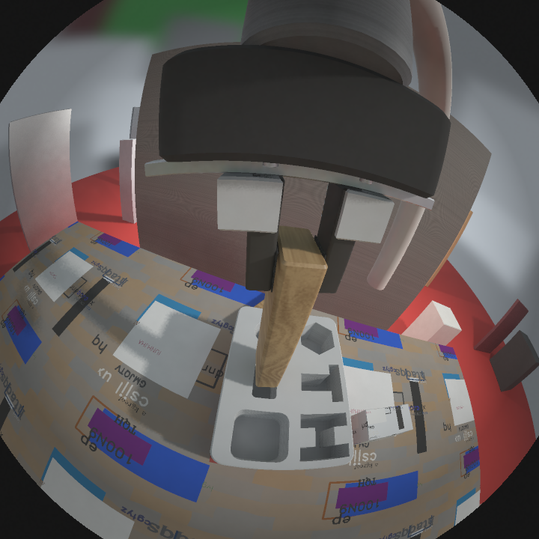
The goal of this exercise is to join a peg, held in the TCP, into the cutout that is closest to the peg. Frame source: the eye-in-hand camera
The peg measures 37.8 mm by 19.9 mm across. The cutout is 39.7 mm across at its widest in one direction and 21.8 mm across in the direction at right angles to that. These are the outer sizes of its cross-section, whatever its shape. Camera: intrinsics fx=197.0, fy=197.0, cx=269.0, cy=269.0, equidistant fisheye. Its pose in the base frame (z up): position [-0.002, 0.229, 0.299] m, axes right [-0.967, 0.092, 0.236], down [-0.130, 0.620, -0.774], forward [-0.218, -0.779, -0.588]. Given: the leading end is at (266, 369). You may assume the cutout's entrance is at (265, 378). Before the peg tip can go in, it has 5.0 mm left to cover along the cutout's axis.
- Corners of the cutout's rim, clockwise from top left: (256, 359), (278, 361), (276, 399), (251, 396)
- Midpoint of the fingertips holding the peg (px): (290, 280)
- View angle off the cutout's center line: 23°
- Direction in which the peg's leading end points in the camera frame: [-0.13, 0.81, 0.58]
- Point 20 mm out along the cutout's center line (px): (269, 370)
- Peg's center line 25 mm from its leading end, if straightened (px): (270, 357)
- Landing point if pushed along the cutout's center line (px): (265, 371)
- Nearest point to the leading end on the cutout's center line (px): (266, 376)

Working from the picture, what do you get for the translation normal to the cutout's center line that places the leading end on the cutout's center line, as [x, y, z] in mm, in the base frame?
[0.7, 8.0, 0.0]

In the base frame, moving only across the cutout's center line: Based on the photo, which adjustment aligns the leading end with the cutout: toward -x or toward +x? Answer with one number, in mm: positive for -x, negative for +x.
-1

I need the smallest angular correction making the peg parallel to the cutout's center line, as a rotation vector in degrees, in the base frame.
[-1, -2, 0]

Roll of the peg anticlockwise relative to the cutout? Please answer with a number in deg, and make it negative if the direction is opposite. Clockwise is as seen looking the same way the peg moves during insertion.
5

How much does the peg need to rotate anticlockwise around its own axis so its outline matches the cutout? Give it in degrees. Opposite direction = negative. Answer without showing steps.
-5

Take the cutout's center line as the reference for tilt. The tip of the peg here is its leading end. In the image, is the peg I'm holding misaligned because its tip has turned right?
Yes

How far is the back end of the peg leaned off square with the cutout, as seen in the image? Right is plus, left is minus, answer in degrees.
-2°

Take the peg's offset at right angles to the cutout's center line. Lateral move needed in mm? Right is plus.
3 mm

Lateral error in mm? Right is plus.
-3 mm

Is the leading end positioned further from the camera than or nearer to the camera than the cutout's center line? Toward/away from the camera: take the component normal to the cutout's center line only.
Further

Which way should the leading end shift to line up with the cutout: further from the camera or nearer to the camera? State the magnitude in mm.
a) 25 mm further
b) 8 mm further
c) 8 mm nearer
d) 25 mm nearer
c

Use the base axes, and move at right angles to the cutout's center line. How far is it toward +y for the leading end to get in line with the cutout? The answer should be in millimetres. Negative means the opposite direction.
8

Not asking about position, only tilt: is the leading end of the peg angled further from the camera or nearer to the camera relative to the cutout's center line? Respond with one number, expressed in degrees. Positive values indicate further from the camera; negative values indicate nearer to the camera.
-1
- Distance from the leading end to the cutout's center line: 8 mm
